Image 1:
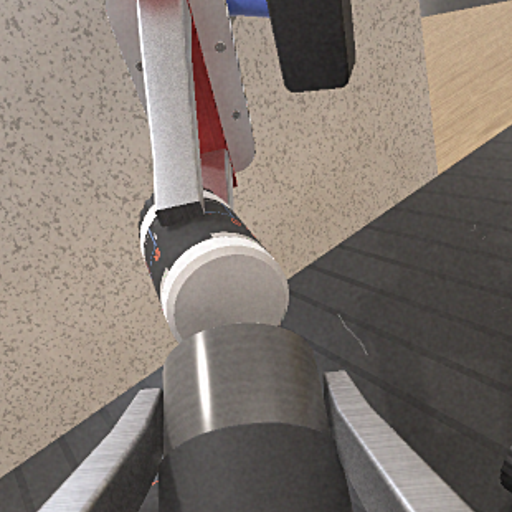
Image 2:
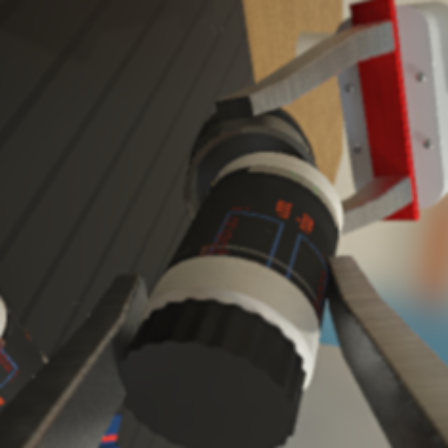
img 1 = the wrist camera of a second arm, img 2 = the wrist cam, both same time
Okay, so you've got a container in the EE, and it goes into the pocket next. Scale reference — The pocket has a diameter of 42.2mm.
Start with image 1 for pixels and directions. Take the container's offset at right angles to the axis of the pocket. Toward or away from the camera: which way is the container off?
Toward the camera
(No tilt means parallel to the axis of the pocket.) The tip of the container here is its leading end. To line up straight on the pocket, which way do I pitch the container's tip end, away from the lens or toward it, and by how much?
Away from the lens, 19°
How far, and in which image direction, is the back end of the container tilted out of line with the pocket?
13° to the left
